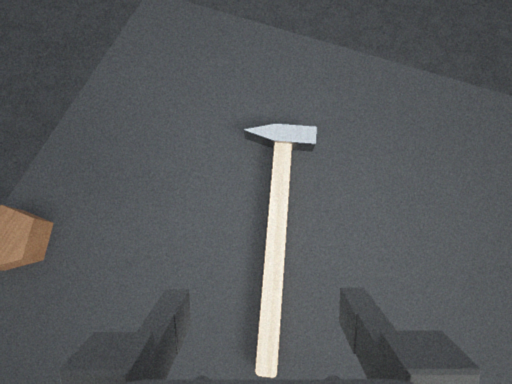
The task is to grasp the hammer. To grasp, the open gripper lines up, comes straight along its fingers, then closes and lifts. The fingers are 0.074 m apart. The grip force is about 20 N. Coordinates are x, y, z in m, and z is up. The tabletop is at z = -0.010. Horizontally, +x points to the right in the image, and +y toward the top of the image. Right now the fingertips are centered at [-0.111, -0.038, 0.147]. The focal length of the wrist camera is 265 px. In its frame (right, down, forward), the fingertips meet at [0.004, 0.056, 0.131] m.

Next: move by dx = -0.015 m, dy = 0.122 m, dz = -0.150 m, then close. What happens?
A finger hits the hammer on the way in.

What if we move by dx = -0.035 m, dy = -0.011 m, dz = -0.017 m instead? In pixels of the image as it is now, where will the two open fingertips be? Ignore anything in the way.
[133, 323] and [267, 322]

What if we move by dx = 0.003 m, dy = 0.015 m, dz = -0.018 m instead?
[205, 273] and [334, 272]
